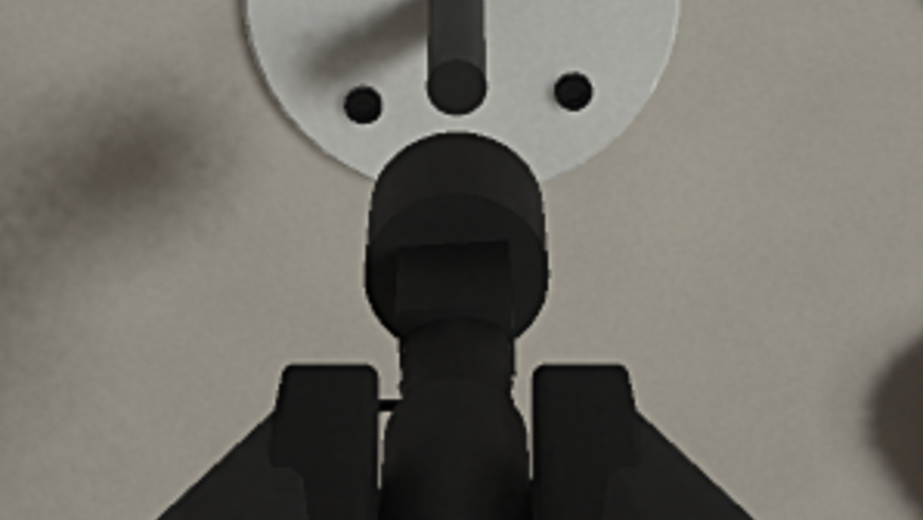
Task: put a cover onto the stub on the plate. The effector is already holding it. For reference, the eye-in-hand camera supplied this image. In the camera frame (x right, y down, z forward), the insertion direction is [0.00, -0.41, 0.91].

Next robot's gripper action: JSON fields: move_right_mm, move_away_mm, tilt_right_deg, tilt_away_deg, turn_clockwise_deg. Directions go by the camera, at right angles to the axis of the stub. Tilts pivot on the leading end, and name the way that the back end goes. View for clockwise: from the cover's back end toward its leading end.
{"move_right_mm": 0.0, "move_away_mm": -0.2, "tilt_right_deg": 0, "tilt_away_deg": 0, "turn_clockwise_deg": 0}
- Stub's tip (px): (456, 87)
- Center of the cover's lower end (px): (456, 209)
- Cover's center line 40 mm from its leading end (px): (455, 458)
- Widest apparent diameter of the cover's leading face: 173 px
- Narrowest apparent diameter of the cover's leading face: 156 px
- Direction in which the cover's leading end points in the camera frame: [0.00, -0.41, 0.91]
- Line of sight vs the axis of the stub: 22 degrees
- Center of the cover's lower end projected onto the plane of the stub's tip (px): (456, 89)
